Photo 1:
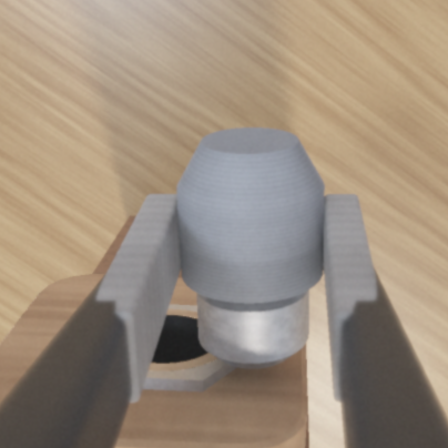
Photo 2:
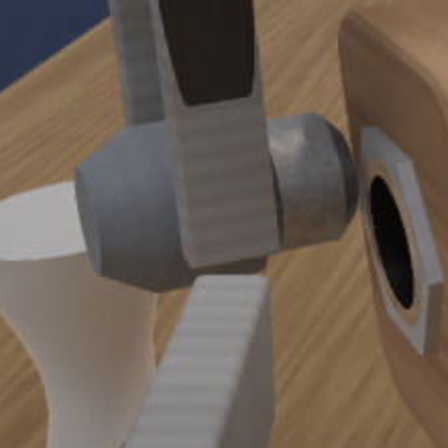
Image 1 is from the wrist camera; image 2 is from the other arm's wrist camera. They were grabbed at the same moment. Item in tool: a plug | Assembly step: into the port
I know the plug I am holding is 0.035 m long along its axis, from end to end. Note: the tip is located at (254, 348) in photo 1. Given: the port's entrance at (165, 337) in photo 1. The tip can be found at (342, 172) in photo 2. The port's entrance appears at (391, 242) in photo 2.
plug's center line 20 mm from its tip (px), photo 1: (252, 234)
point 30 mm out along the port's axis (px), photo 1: (167, 166)
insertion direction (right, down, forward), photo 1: [-0.06, 0.95, 0.29]
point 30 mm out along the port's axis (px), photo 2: (166, 296)
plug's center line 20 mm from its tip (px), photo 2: (200, 199)
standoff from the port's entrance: 1.7 mm
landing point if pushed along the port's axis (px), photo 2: (354, 170)
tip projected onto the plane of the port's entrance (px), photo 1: (253, 357)
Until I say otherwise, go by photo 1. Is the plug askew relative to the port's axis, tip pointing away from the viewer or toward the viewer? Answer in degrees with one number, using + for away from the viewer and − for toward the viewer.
3.0
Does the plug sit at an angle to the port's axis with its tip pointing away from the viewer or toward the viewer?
away
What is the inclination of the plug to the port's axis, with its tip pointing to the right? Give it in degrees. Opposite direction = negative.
3.6
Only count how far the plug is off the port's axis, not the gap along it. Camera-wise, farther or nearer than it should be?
Nearer
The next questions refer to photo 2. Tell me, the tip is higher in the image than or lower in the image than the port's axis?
higher
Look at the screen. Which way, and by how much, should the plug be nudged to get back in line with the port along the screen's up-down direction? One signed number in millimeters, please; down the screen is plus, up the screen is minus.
+10.5 mm
